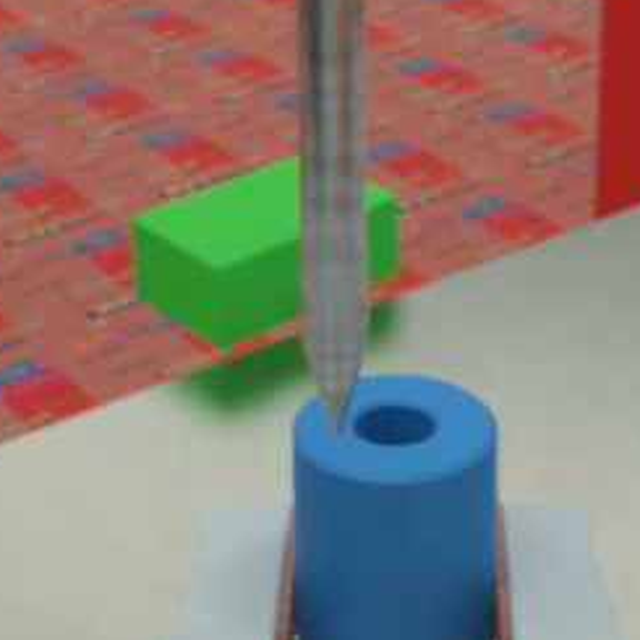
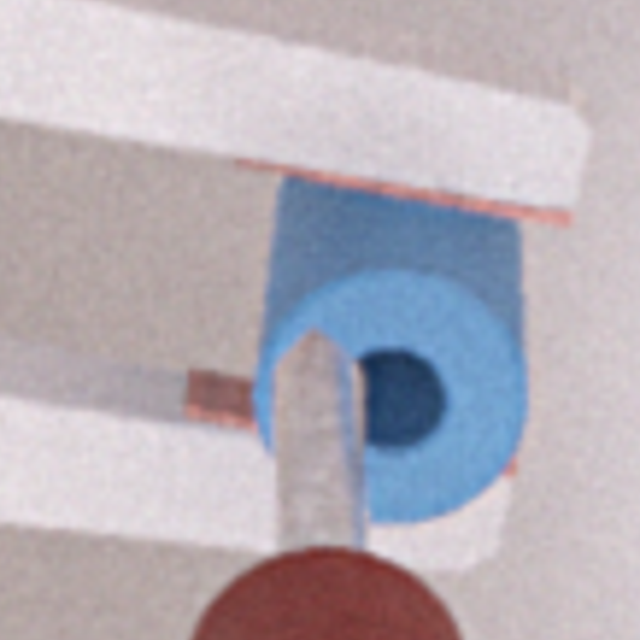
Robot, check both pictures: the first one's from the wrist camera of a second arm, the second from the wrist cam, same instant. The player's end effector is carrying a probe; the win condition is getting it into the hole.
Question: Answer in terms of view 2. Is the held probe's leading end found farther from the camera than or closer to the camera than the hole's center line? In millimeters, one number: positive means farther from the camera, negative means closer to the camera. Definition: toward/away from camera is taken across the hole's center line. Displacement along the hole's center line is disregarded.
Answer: -5

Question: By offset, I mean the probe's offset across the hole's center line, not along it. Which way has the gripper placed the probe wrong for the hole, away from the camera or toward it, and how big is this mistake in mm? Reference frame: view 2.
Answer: Toward the camera, 5 mm.

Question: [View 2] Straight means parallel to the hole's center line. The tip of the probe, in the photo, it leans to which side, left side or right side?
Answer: left
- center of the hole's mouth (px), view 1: (394, 422)
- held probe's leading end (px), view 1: (336, 433)
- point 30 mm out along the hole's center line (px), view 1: (393, 21)
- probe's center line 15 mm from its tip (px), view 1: (333, 227)
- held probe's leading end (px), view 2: (315, 331)
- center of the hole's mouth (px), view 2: (391, 401)
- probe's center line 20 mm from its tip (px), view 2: (320, 491)
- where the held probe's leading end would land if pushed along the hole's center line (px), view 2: (316, 317)
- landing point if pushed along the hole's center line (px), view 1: (337, 458)

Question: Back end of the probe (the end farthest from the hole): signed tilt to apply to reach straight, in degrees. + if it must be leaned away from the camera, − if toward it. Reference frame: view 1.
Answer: -2°

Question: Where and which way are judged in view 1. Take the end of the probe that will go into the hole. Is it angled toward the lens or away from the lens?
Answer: Toward the lens

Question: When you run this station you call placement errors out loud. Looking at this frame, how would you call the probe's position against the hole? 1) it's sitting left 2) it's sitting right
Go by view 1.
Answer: 1

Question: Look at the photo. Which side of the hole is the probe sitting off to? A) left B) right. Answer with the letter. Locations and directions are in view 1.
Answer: A
